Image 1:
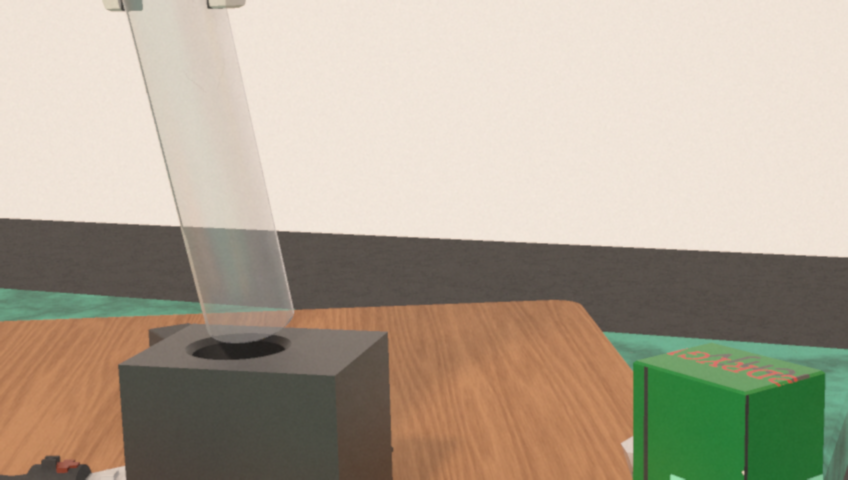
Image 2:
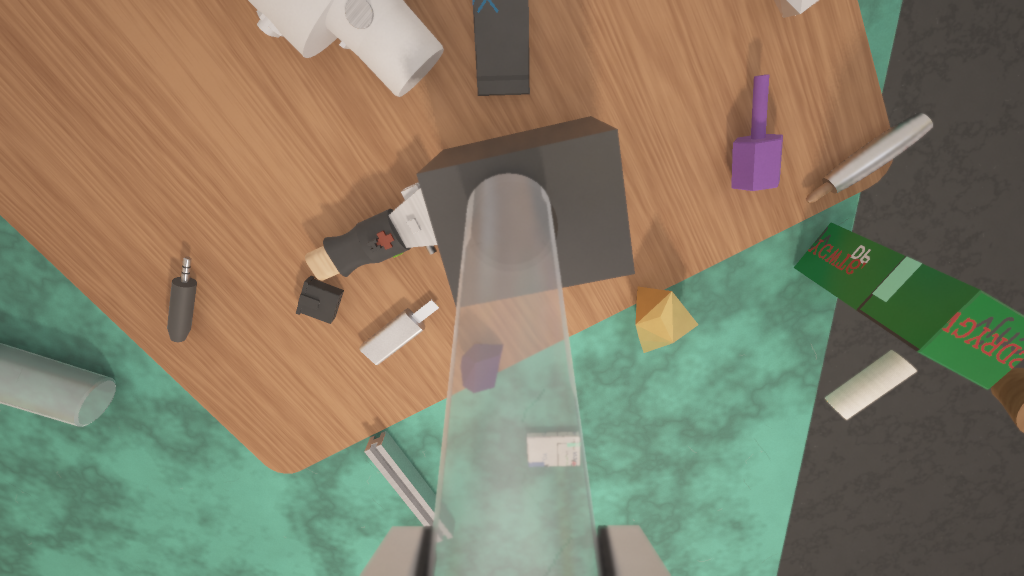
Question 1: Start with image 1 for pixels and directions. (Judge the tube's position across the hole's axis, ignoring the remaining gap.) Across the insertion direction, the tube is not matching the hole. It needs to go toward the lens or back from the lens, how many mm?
Toward the lens, 7 mm.

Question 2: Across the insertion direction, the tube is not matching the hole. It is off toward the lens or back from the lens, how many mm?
Back from the lens, 7 mm.

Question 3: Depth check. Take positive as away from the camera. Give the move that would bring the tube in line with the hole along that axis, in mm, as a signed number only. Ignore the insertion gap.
-7

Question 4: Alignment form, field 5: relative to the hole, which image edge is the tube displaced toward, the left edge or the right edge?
Right edge

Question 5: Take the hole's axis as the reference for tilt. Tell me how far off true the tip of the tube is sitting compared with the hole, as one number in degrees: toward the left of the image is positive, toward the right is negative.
-9°

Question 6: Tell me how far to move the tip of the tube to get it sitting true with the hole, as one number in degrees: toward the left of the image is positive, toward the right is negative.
9°

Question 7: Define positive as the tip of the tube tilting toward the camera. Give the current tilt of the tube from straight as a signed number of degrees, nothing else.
-16
